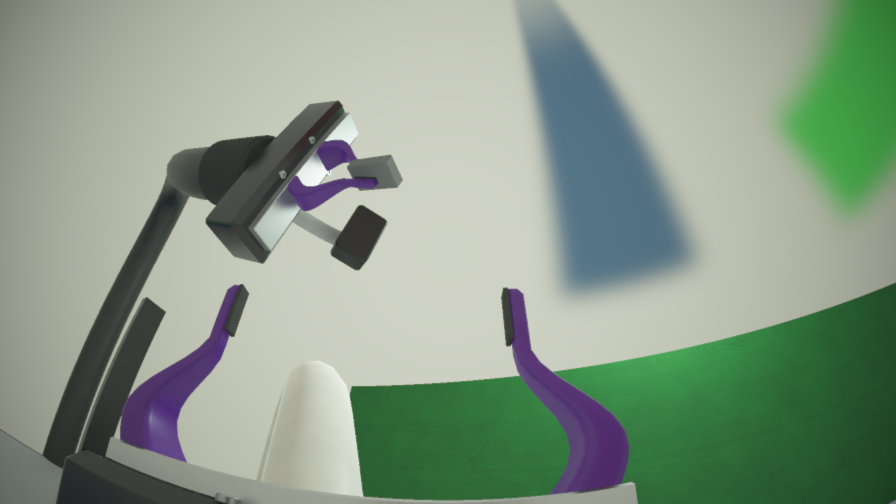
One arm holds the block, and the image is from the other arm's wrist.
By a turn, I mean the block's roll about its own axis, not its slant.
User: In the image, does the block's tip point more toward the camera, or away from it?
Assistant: toward
